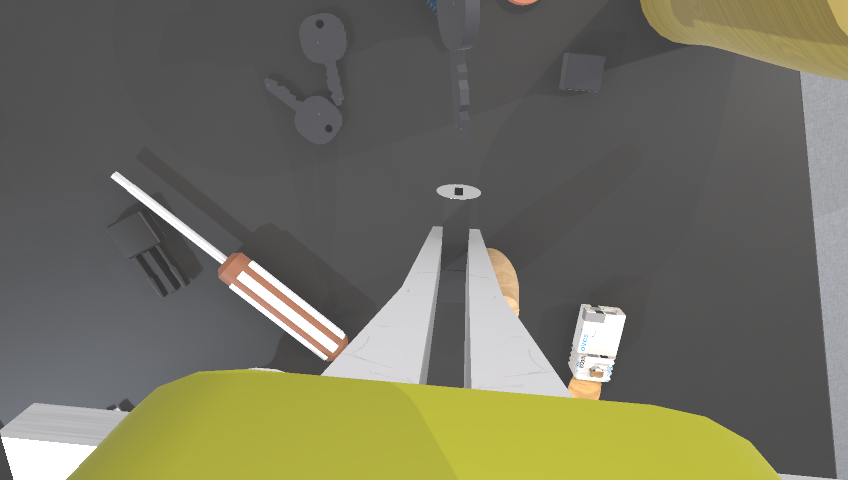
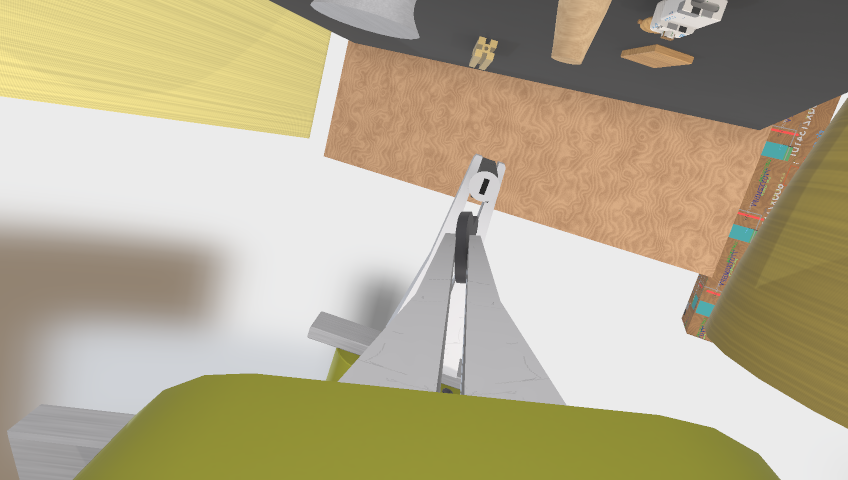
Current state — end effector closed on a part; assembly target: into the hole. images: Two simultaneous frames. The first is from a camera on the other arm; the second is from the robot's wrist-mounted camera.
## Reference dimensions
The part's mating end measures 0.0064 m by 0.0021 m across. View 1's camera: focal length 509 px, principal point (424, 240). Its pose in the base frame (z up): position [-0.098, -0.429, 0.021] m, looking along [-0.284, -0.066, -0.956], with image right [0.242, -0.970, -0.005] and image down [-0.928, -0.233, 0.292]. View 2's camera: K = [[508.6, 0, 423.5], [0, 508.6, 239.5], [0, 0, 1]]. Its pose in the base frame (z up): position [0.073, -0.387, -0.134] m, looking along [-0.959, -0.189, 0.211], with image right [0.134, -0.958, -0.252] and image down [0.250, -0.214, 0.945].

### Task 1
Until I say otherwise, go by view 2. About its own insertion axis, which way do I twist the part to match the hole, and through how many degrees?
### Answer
Clockwise, through 19 degrees.
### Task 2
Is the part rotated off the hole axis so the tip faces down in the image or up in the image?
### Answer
Down
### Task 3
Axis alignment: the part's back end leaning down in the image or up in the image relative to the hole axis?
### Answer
Up
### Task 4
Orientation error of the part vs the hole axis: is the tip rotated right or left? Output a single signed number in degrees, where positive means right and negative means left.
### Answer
6
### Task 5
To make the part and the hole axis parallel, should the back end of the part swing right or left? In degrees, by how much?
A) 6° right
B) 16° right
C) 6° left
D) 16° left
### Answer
A
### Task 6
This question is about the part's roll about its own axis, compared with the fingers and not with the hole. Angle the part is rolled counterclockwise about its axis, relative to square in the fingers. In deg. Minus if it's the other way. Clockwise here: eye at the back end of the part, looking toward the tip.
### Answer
4
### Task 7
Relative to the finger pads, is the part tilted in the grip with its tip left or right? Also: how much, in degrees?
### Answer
6° right
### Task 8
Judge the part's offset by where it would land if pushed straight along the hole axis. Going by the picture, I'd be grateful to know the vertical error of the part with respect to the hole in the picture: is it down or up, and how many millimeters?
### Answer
Down, 10 mm
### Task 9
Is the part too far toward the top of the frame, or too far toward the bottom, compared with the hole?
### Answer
Too far toward the bottom
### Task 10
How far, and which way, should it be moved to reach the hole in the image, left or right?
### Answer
3 mm right
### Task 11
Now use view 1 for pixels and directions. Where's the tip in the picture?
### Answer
(462, 138)
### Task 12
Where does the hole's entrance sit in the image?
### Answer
(458, 191)
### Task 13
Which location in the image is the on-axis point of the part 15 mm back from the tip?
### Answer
(459, 74)
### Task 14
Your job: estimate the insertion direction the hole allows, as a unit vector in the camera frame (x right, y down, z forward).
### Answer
[-0.04, 0.91, 0.42]
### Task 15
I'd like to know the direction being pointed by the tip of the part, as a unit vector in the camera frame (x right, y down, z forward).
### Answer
[0.08, 0.91, 0.40]
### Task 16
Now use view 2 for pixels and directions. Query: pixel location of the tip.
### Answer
(475, 222)
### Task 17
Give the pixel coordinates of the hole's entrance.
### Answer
(484, 186)
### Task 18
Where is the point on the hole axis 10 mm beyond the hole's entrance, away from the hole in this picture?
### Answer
(484, 192)
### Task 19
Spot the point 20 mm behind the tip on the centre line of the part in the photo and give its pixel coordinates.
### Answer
(468, 237)
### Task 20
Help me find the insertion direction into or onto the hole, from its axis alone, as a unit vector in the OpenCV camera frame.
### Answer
[0.10, -0.33, 0.94]
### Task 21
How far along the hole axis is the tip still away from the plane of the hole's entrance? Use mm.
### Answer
17 mm
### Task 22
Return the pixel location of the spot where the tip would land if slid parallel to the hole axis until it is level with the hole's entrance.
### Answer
(475, 209)
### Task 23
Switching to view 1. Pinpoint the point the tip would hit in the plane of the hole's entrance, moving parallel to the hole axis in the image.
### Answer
(458, 204)
